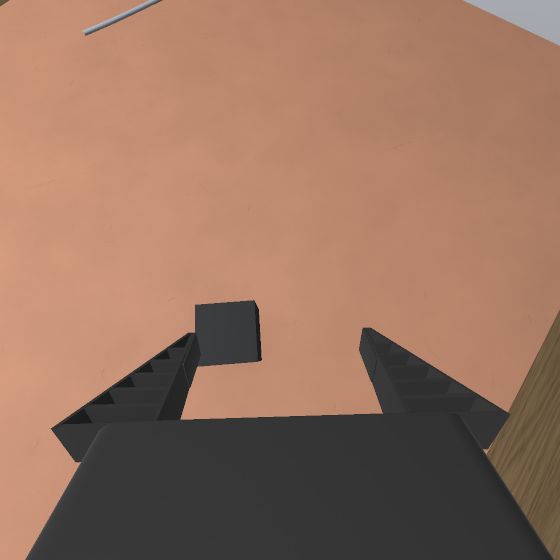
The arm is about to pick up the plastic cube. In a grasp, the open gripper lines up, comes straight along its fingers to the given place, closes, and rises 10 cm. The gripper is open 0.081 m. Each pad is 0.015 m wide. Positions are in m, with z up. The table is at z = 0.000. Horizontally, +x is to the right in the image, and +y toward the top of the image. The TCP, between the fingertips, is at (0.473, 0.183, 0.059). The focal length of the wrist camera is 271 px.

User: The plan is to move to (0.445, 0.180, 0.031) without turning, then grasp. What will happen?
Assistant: It's held firmly, and lifts cleanly.

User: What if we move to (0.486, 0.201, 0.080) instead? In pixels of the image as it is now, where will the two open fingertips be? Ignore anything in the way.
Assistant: (218, 300) and (399, 295)

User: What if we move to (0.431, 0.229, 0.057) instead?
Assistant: (131, 259) and (278, 255)

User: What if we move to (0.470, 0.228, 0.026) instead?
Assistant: (214, 276) and (336, 273)
